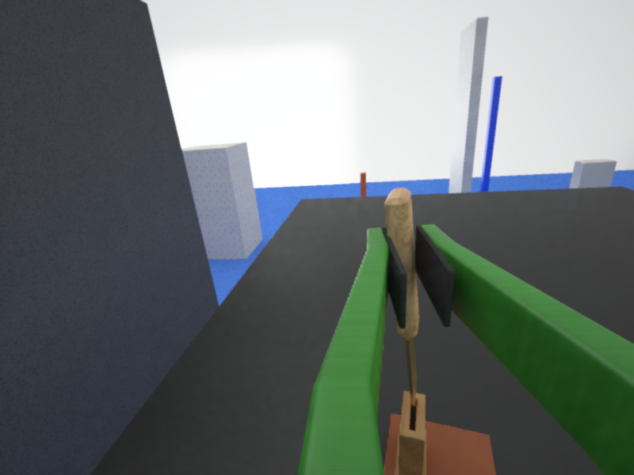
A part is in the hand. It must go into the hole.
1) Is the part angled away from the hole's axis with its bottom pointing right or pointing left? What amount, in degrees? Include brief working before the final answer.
Bottom at x=414, y=400
50 mm back along its center line: x=408, y=327
If it were straight, that would be at x=418, y=325
The difference has a component of 9.3 px left
At about 2.18 px/mm, that's 9.3 / 2.18 = 4.3 mm
Its top leans asin(4.3 / 50) = 5° that way, so its bottom points right
Answer: Right, 5°
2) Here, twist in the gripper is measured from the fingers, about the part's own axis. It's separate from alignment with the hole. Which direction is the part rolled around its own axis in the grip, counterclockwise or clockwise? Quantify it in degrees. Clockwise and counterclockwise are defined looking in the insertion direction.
Clockwise, 18°
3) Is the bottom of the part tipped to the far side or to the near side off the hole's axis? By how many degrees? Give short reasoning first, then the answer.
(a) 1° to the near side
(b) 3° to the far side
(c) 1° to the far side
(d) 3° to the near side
Bottom at x=414, y=400
50 mm back along its center line: x=408, y=327
If it were straight, that would be at x=418, y=325
The difference has a component of 2.8 px to the near side
At about 1.3 px/mm, that's 2.8 / 1.3 = 2.2 mm
Its top leans asin(2.2 / 50) = 3° that way, so its bottom points to the far side
Answer: b
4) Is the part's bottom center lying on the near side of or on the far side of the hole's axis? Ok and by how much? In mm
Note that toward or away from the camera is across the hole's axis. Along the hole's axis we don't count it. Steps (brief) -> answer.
Bottom at x=414, y=400, hole at x=413, y=413
Gap along the axis ≈ 1.5 mm
Pushed straight in, it lands at x=414, y=403
Its miss has a component of 10.5 px to the far side
Scale that way ≈ 1.59 px/mm
Offset = 10.5 / 1.59 = 6.6 mm
Answer: Far side, 6.6 mm
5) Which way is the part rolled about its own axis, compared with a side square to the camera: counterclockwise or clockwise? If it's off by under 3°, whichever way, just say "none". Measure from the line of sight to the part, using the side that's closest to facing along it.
Clockwise
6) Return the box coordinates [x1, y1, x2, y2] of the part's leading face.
[413, 395, 416, 406]
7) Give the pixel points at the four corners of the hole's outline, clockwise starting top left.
x=411, y=398, x=416, y=399, x=415, y=430, x=409, y=428
